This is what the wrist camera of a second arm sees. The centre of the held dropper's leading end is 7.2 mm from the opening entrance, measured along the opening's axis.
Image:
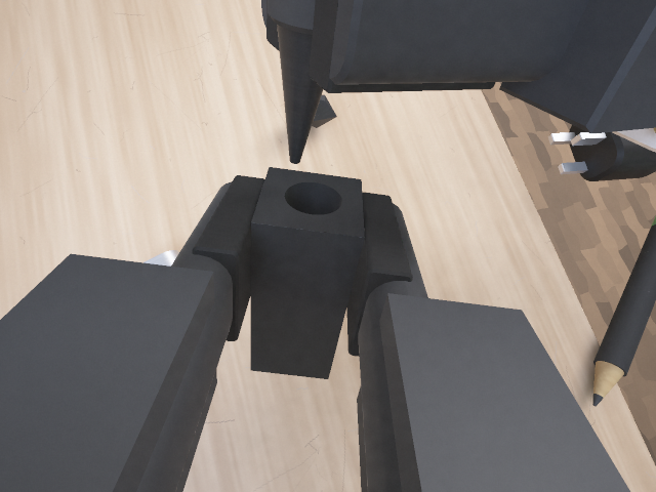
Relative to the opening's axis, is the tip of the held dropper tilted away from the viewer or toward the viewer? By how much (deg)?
Away, 3°
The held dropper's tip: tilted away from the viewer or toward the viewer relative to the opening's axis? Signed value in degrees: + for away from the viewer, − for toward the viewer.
3
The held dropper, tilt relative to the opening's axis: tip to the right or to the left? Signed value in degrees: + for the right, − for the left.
-1
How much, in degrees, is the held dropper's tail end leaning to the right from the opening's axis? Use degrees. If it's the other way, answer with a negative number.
1
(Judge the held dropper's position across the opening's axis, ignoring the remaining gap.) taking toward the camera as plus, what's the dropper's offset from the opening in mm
-2.7 mm
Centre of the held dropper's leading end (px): (294, 161)
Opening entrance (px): (313, 197)
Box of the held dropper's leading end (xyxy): [289, 158, 300, 163]
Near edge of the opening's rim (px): (312, 214)
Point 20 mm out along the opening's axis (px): (324, 112)
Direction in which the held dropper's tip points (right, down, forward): [-0.14, 0.72, 0.68]
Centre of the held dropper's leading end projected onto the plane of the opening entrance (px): (292, 188)
